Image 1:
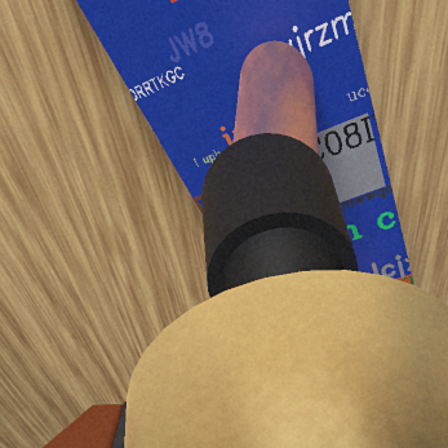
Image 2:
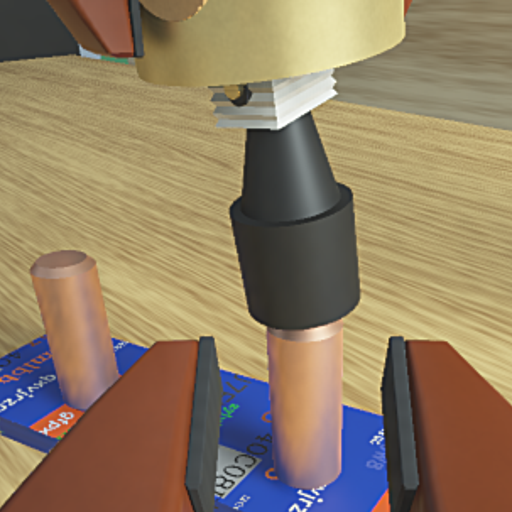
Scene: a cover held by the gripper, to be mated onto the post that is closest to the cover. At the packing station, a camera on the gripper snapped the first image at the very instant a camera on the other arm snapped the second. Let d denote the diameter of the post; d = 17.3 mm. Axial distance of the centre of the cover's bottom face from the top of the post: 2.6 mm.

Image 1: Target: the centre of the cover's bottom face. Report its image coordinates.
(269, 204)

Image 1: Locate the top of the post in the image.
(275, 189)

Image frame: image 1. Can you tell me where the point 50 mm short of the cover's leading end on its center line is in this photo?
(308, 417)

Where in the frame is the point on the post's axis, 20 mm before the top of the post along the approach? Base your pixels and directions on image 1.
(274, 256)

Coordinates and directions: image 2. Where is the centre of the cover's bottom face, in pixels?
(304, 301)

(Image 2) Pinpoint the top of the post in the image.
(304, 315)

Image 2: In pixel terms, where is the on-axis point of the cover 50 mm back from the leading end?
(269, 47)

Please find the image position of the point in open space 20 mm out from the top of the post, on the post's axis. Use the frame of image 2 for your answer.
(302, 225)

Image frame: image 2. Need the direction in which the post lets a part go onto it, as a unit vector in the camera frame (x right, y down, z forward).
[0.02, 0.82, 0.57]

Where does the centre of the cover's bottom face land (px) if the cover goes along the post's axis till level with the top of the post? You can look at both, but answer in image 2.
(304, 312)

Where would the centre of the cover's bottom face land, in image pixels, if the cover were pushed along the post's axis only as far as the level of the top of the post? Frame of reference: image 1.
(269, 196)

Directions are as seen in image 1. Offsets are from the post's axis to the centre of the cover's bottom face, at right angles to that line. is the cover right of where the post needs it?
no

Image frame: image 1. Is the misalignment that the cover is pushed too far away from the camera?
Yes

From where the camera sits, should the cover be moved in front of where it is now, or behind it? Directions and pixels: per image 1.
in front
